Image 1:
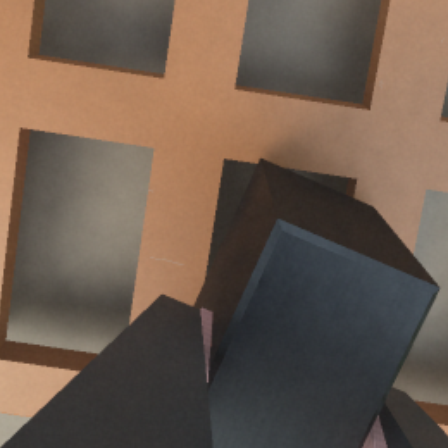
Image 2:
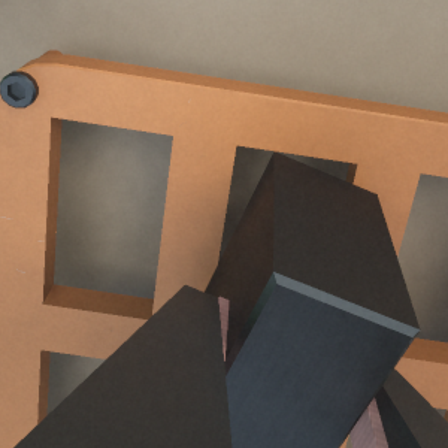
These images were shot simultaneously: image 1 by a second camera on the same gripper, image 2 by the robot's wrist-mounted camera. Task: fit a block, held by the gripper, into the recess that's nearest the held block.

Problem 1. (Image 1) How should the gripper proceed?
Roll the block 15° counterclockwise, as seen from its back end. Then push it straight in.
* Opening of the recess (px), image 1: (270, 285)
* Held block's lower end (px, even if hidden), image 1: (268, 285)
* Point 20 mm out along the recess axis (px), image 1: (278, 339)
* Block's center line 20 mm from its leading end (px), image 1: (277, 336)
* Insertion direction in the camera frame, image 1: [0.01, -0.15, 0.99]
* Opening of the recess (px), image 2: (278, 251)
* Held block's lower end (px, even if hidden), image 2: (280, 254)
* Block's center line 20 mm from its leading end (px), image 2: (281, 322)
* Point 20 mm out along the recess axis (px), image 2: (280, 316)
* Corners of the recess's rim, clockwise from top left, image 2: (236, 145), (357, 163), (315, 344), (207, 328)
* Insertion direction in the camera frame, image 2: [0.04, -0.35, 0.94]
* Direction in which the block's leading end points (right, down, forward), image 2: [0.05, -0.37, 0.93]
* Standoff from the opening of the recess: 0.7 mm
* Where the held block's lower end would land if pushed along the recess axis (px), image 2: (280, 252)
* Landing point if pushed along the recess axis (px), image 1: (268, 283)
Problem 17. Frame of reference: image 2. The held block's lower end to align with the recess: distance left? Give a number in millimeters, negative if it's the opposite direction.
0.4
